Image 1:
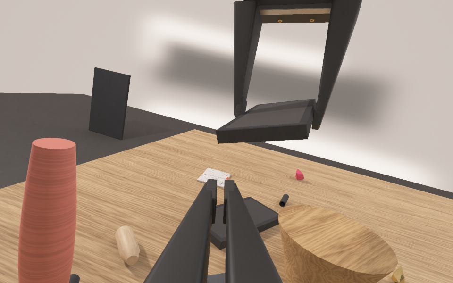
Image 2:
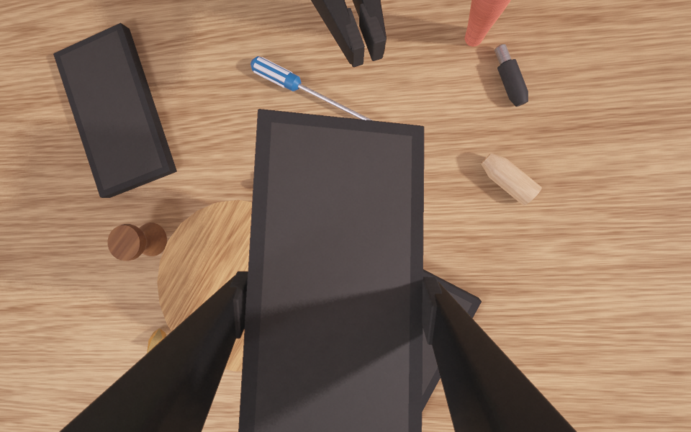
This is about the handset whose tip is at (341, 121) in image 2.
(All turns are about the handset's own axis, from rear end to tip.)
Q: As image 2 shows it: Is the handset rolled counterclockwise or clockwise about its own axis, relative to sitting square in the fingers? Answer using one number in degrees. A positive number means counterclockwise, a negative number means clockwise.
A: -11.0
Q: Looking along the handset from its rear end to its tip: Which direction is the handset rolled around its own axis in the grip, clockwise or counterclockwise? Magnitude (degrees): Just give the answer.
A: Clockwise, 11.0 degrees
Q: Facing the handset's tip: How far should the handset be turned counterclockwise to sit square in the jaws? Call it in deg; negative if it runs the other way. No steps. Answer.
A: -11.0
